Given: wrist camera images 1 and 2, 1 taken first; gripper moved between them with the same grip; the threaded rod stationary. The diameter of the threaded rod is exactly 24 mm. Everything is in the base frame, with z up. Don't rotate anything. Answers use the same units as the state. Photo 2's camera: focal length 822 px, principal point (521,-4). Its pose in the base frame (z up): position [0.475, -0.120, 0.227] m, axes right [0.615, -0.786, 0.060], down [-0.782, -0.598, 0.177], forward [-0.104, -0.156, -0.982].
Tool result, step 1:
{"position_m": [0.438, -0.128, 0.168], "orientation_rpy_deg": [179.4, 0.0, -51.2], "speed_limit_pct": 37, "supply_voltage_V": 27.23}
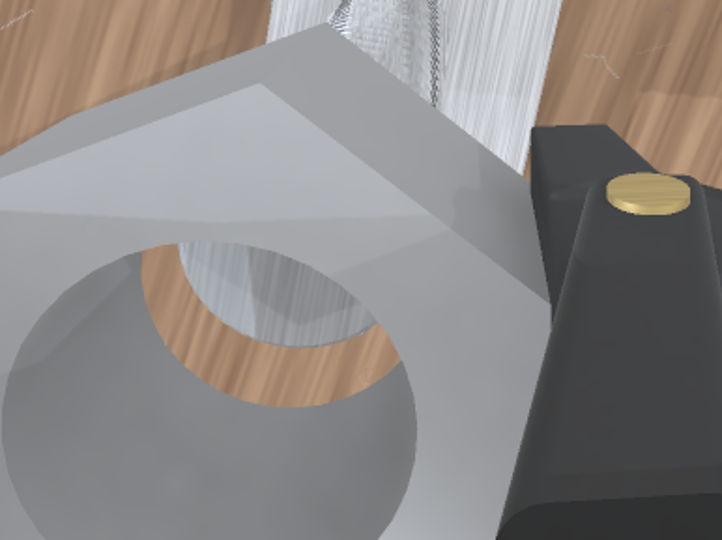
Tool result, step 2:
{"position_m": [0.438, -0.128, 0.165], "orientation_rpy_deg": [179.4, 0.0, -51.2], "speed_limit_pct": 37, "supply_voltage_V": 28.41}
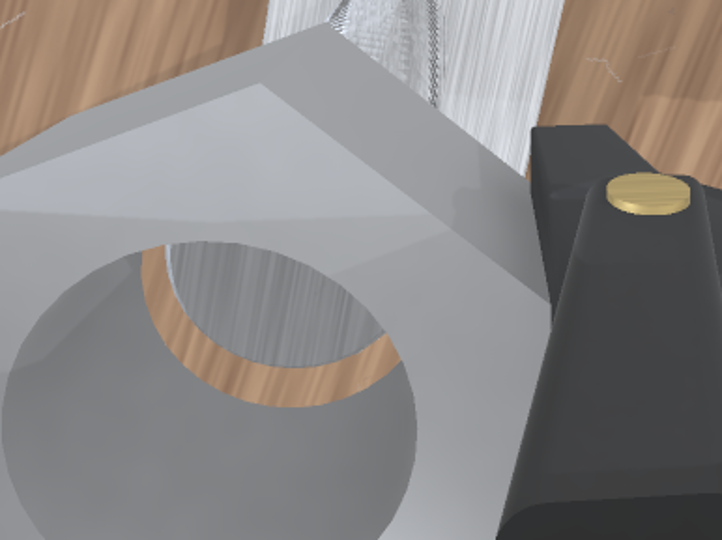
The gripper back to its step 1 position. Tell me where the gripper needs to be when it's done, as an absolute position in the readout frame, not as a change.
[0.438, -0.128, 0.168]
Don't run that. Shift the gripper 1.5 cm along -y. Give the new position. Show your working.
Now at [0.438, -0.128, 0.165]
Move by [0.000, -0.015, 0.000]
x: 0.438 + 0.000 = 0.438
y: -0.128 - 0.015 = -0.143
z: 0.165 + 0.000 = 0.165
=> [0.438, -0.143, 0.165]
